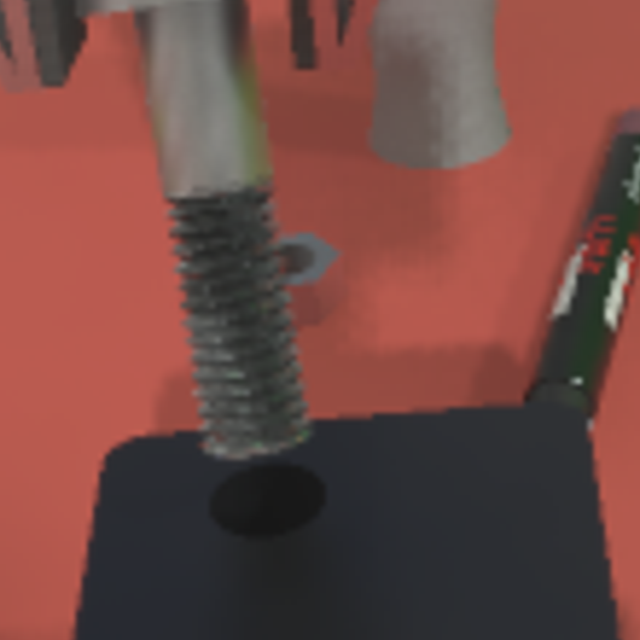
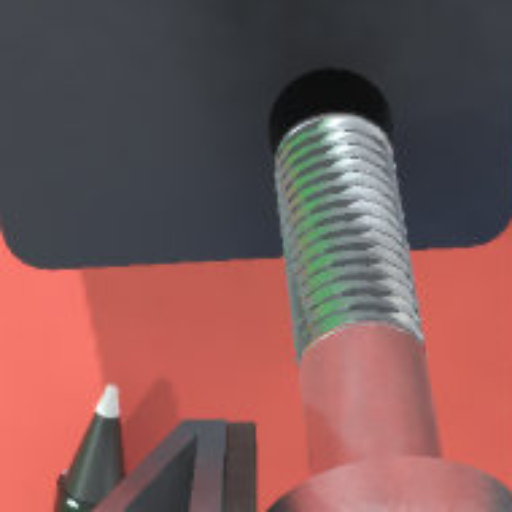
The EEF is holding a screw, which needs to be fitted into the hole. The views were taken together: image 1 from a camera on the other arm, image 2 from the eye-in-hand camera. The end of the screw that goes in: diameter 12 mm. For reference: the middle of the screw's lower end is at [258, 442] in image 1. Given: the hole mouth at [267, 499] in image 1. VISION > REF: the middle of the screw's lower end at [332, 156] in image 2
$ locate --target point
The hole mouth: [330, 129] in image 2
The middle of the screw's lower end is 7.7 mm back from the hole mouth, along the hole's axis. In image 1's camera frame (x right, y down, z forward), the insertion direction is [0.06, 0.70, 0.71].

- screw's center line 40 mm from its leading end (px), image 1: [199, 67]
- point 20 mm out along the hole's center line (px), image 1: [241, 346]
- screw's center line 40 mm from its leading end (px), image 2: [377, 472]
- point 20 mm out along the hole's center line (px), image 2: [338, 203]
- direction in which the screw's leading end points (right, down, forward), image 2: [-0.09, -0.81, 0.58]
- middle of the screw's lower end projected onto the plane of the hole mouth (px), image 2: [329, 129]
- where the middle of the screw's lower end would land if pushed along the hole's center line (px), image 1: [268, 499]
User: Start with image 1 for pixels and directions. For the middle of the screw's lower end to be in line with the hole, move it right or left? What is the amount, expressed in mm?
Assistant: 0 mm
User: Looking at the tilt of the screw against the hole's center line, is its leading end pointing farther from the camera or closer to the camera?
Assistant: closer
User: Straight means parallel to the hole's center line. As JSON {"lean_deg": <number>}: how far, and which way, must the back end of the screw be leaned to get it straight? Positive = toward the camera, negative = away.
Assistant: {"lean_deg": 21}
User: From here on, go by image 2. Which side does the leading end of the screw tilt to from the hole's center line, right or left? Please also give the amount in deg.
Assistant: left, 1 degree
